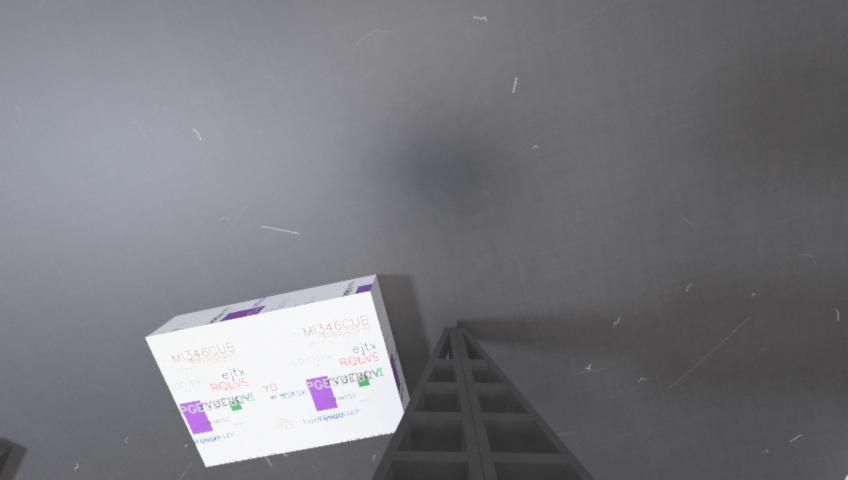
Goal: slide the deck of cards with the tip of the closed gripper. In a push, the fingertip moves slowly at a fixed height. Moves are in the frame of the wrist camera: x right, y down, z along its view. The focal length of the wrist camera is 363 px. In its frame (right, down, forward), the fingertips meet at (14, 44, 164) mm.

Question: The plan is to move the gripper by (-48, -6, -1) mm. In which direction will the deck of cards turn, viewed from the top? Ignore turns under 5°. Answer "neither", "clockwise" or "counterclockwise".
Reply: counterclockwise

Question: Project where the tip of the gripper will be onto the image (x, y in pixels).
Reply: (348, 324)

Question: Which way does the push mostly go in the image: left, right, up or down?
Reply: left

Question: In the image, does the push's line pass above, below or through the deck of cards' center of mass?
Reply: Above it

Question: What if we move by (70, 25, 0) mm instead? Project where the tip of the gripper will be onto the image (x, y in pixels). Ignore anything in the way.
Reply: (610, 392)

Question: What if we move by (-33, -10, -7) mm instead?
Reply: (380, 318)

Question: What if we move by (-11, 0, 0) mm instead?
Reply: (430, 336)
